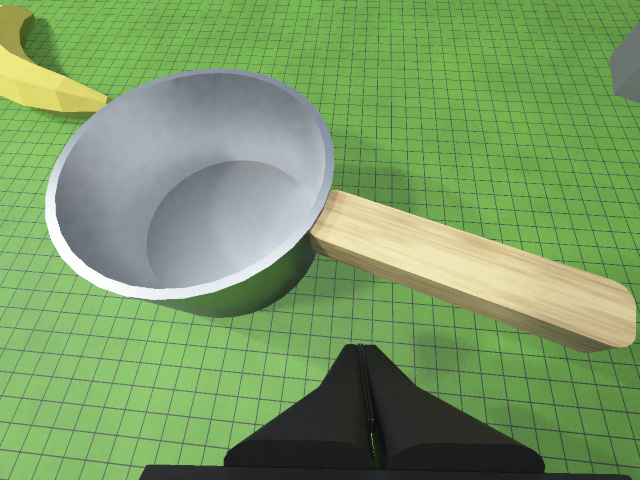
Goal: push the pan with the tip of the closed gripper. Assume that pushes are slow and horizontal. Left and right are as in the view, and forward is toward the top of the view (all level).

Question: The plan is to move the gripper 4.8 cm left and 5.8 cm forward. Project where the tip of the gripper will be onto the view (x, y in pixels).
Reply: [236, 203]

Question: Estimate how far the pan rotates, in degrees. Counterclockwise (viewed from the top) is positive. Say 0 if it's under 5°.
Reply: 0
